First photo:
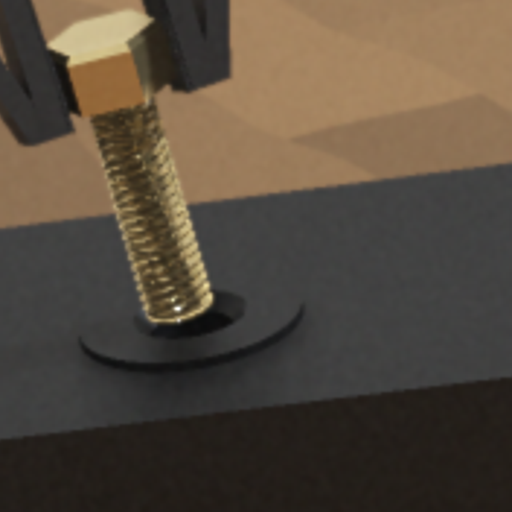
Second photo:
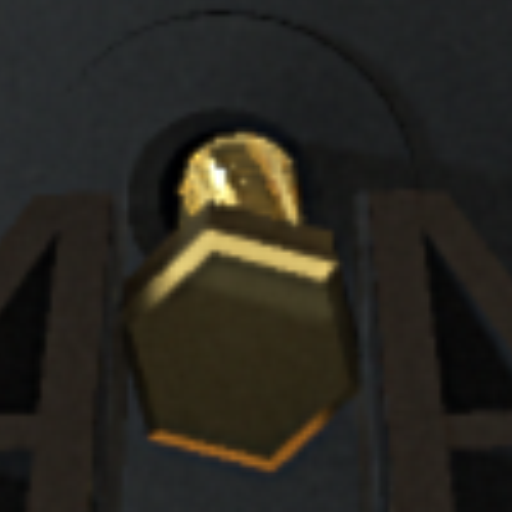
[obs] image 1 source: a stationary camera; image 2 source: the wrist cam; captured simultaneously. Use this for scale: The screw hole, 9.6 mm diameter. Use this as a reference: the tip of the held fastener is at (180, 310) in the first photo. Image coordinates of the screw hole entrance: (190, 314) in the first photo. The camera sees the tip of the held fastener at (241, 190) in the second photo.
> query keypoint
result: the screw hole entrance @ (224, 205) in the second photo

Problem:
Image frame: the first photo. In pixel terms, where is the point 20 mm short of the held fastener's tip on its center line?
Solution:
(133, 149)
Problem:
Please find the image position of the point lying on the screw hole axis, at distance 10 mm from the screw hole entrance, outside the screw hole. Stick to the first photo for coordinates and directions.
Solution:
(177, 233)
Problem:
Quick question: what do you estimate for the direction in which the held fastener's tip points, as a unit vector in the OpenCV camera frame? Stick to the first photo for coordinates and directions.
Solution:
[0.27, 0.88, 0.39]
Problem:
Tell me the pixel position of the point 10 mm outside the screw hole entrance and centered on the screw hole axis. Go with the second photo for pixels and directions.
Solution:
(206, 241)
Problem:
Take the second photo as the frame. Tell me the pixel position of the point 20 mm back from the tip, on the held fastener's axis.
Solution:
(241, 280)
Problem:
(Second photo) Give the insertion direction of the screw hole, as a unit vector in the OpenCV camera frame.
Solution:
[0.10, -0.21, 0.97]
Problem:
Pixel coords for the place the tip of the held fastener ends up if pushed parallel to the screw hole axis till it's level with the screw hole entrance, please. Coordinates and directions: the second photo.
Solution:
(243, 186)
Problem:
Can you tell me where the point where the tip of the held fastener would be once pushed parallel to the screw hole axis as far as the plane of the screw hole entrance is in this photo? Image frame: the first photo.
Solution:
(182, 321)
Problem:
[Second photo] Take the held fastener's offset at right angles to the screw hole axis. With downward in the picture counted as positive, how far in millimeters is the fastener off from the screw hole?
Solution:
-1.3 mm
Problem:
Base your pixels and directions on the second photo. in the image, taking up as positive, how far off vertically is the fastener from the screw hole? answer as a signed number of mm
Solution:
+1.3 mm
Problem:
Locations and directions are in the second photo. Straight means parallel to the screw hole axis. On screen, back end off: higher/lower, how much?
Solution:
Lower, 2.4°
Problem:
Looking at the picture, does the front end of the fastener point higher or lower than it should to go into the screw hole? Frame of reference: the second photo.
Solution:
higher
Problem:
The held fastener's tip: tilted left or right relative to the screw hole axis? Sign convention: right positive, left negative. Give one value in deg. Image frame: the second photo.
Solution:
-6.2
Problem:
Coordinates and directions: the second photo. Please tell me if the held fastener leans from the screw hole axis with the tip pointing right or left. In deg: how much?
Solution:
6.2° left
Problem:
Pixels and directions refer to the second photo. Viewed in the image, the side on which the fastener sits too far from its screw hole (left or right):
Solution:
Right
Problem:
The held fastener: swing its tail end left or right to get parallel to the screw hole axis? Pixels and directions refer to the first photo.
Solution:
right
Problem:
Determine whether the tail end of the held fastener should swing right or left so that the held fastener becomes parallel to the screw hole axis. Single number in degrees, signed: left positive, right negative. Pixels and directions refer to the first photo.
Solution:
-6.6
